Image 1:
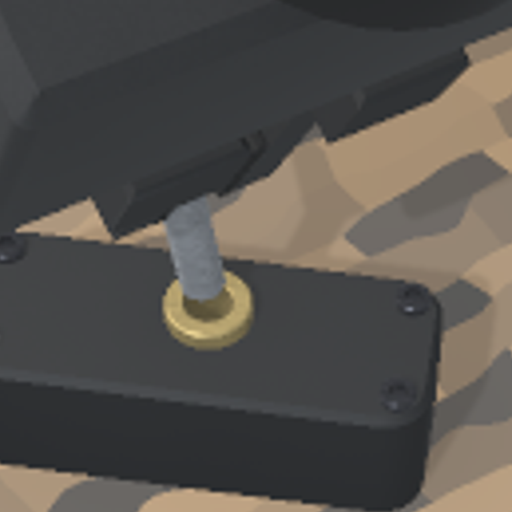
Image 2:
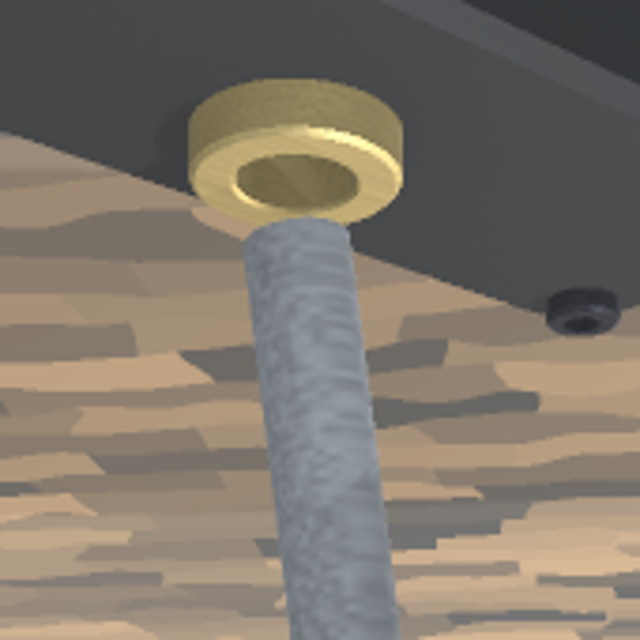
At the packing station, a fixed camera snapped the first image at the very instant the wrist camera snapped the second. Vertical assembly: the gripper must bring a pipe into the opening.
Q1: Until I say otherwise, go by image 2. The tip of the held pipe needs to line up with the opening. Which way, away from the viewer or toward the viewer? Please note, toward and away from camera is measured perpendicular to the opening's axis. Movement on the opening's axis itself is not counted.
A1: Toward
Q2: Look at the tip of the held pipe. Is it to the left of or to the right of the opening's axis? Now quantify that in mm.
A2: Right, 0.1 mm
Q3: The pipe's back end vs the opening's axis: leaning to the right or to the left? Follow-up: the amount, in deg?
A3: Right, 7 degrees
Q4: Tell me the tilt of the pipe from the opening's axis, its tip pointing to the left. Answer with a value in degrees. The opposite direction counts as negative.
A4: 7
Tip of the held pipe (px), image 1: [202, 281]
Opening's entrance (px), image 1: [208, 301]
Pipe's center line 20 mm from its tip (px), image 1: [184, 210]
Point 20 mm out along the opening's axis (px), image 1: [204, 224]
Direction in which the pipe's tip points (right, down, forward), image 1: [0.03, 0.54, 0.84]
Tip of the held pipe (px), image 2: [296, 242]
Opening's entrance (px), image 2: [295, 185]
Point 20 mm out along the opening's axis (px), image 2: [294, 470]
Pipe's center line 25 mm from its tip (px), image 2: [340, 595]
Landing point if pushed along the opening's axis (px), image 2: [296, 196]
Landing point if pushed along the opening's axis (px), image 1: [203, 293]
